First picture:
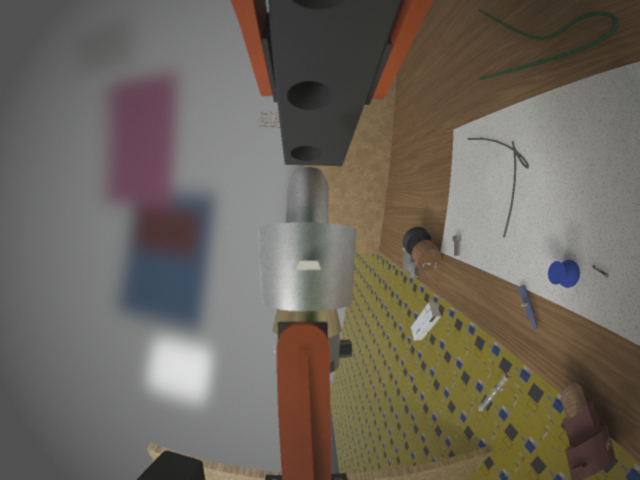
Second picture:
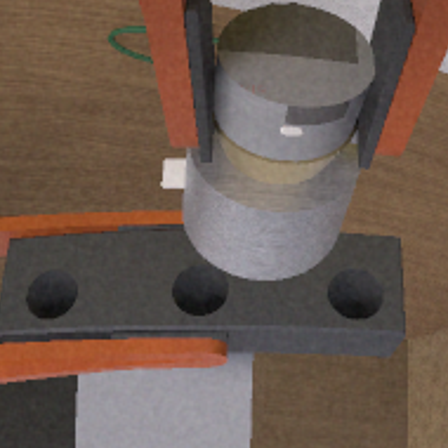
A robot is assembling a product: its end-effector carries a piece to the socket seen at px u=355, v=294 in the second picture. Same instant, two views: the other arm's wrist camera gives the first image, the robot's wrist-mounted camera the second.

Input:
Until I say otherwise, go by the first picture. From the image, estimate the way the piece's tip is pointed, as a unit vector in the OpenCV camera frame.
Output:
[0.00, -1.00, 0.08]
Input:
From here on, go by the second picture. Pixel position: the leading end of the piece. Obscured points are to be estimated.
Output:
(253, 252)
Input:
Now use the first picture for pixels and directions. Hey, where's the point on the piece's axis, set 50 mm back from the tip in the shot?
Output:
(306, 294)
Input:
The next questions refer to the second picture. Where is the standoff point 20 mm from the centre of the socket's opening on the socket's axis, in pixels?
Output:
(366, 268)
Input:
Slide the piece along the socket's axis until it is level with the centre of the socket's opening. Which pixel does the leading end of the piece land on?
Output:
(253, 289)
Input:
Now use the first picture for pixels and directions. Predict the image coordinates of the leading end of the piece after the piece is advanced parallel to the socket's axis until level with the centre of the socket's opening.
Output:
(308, 120)
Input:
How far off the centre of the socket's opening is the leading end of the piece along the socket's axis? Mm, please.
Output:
26.8 mm
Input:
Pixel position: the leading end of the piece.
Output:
(307, 171)
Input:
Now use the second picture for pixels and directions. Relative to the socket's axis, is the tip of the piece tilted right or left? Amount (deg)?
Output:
Left, 5 degrees
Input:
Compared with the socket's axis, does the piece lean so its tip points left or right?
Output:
Left
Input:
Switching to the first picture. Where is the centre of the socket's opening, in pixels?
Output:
(306, 153)
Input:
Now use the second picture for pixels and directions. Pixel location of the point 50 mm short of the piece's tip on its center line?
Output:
(275, 149)
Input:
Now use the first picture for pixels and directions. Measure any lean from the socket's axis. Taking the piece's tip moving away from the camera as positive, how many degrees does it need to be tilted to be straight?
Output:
5°
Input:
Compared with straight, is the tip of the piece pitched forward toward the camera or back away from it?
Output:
The tip is pitched forward toward the camera.
